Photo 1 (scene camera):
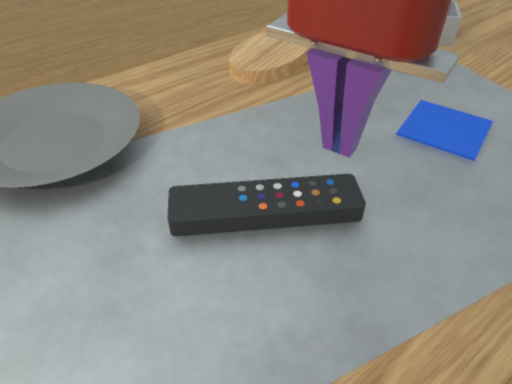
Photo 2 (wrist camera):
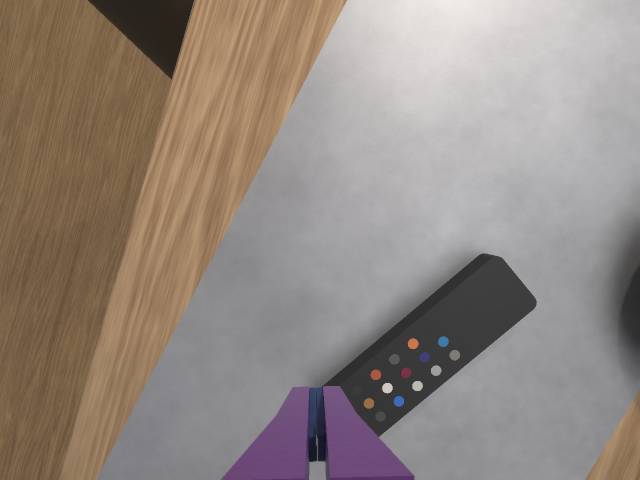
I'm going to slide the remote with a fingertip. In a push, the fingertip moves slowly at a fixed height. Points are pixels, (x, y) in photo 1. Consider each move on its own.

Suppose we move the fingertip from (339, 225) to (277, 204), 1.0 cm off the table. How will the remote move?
It slides, and turns counterclockwise by about 20° (seen from above).

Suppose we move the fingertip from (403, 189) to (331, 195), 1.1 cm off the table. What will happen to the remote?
It slides along with almost no turn.

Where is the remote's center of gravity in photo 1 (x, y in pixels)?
(265, 203)

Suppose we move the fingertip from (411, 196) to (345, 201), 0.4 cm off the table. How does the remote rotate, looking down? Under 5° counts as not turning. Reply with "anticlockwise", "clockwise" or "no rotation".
no rotation
